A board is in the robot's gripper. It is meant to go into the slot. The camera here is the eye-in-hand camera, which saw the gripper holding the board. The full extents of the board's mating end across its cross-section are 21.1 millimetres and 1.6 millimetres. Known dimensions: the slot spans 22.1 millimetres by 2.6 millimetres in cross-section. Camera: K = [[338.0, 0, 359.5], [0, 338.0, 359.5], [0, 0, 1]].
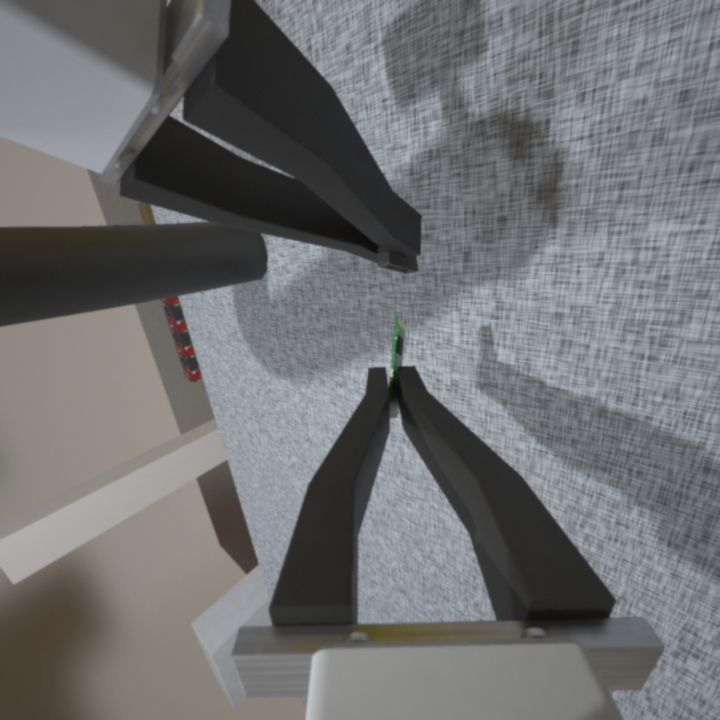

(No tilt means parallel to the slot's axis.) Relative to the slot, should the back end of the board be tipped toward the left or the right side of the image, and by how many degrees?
Toward the right side, 7 degrees
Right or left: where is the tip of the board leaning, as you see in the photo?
right
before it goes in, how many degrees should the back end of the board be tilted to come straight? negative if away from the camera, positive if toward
-10°
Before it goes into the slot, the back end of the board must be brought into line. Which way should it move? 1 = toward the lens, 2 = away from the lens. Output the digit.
2
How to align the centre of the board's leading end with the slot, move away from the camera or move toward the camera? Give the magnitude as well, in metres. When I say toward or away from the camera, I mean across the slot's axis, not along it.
Hard to tell from this view: somewhere between 0.006 m toward and 0.004 m away. I'd look again from closer, or from another side.
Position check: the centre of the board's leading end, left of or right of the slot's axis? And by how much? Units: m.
0.000 m
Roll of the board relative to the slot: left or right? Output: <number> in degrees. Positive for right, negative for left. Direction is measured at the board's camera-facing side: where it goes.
23
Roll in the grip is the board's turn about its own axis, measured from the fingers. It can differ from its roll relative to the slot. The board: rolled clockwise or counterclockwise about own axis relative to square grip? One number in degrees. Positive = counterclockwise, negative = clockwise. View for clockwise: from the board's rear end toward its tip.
17
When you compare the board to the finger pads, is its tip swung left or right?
Right
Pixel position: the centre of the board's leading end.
(400, 320)
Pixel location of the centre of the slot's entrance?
(398, 269)
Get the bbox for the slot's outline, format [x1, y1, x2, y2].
[384, 265, 411, 272]
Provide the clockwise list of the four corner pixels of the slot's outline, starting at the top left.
(384, 266), (388, 265), (411, 272), (407, 272)
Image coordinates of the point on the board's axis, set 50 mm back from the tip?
(392, 411)
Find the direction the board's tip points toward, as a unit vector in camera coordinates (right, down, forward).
[0.10, -0.99, 0.12]
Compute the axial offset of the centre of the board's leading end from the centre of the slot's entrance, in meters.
0.028 m
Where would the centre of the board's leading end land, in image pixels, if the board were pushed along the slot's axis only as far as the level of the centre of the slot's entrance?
(399, 269)
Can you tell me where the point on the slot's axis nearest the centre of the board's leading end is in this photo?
(400, 320)
